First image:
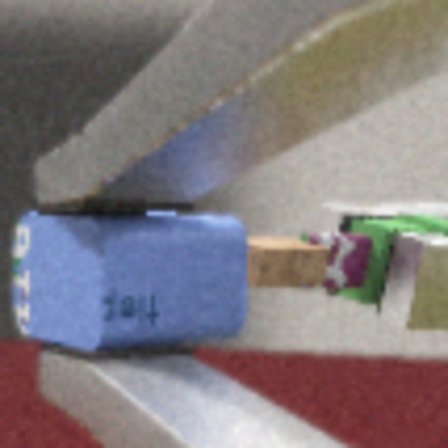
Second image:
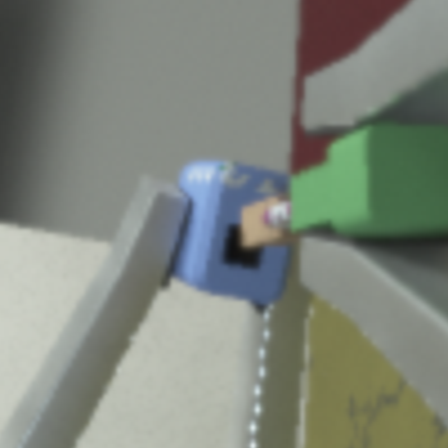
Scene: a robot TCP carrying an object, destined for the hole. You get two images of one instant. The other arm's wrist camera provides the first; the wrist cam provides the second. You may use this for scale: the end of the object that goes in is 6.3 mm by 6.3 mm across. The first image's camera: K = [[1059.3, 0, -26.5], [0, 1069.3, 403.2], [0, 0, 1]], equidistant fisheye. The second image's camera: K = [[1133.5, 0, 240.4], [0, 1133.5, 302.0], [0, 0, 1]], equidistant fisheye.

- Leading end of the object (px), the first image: (245, 262)
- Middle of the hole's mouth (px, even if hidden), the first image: (214, 269)
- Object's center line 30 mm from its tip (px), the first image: (355, 261)
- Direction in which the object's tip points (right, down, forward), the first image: [-0.81, 0.10, -0.58]
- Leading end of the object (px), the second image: (261, 227)
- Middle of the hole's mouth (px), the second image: (244, 246)
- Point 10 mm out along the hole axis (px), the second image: (260, 251)
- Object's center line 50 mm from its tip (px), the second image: (399, 186)
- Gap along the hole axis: 9.2 mm
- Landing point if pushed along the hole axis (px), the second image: (245, 224)
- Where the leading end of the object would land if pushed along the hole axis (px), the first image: (198, 263)
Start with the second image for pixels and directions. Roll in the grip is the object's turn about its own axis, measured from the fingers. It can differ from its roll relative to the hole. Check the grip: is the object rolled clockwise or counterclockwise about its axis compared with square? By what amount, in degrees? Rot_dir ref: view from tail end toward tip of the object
Can't tell exactly from this view: probably between 22.0° clockwise and 6.0° counterclockwise. A closer look or another angle would help.
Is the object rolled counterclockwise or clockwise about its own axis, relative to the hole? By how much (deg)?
Can't tell exactly from this view: somewhere between 2.0° clockwise and 26.0° counterclockwise. A closer look or another angle would help.
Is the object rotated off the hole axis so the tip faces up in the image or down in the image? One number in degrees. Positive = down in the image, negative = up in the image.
9.3
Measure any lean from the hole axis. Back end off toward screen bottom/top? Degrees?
Toward screen top, 9.3°
